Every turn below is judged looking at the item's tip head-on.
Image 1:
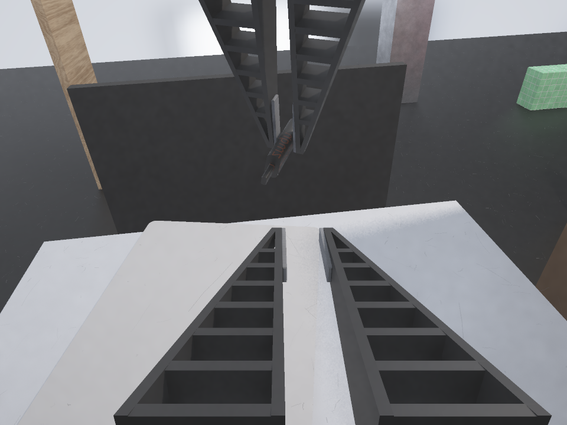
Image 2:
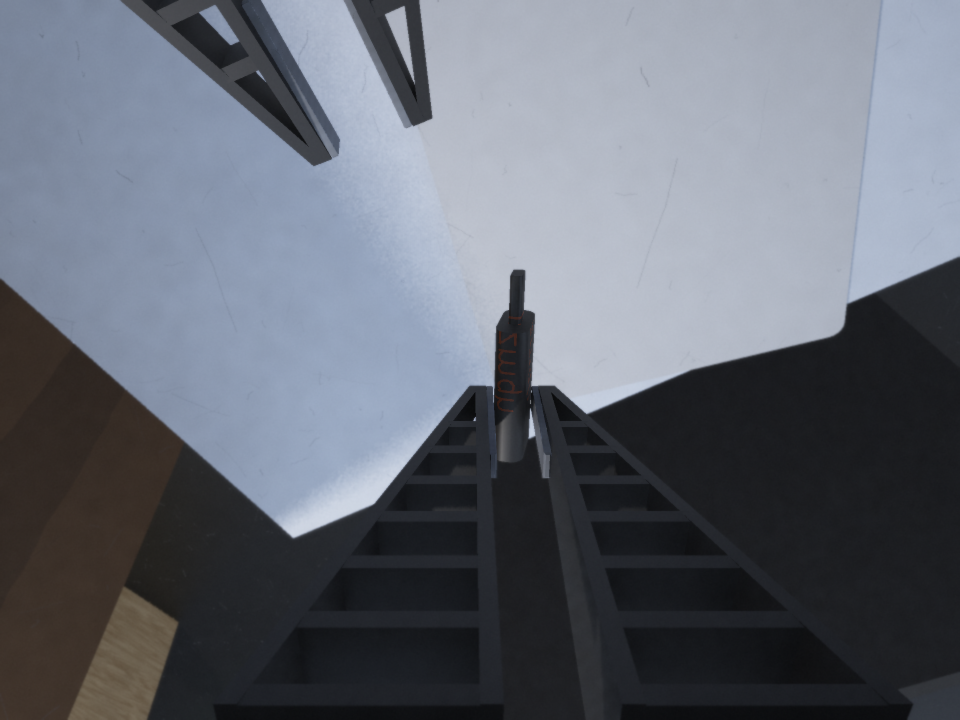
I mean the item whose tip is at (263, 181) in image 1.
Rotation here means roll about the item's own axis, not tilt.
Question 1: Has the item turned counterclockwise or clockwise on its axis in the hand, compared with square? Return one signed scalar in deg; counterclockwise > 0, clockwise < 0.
-13
